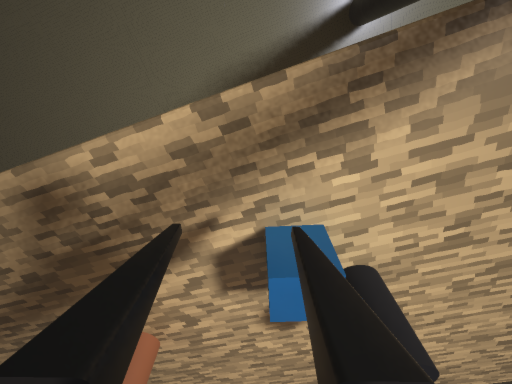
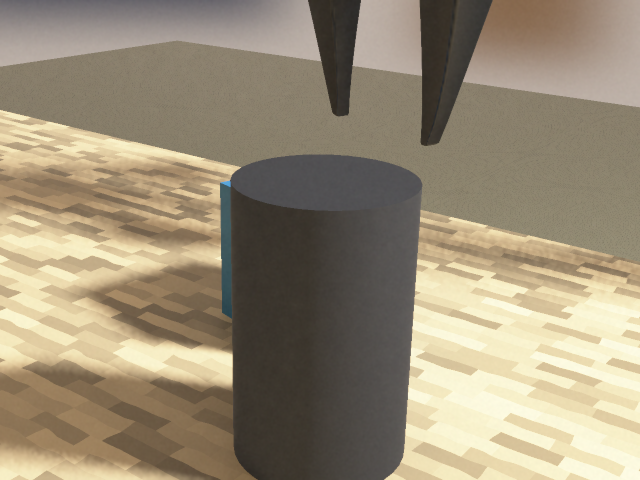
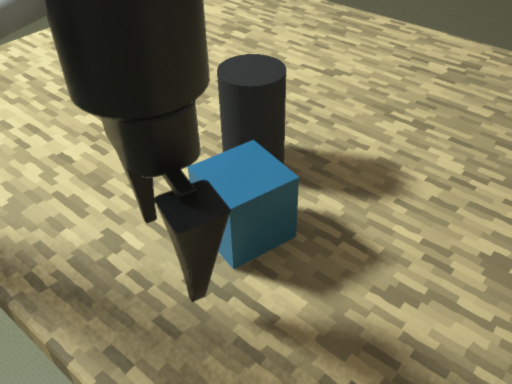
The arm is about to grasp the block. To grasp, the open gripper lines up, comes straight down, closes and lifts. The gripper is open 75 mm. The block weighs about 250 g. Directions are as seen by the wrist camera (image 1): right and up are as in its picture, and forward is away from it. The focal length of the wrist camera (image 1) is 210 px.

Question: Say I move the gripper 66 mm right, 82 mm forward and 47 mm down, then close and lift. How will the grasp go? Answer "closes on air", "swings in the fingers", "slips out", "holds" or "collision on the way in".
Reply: collision on the way in

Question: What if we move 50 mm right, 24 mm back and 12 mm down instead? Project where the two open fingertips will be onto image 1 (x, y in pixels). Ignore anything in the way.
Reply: (254, 256) and (385, 259)

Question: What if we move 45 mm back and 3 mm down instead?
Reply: (147, 249) and (307, 253)
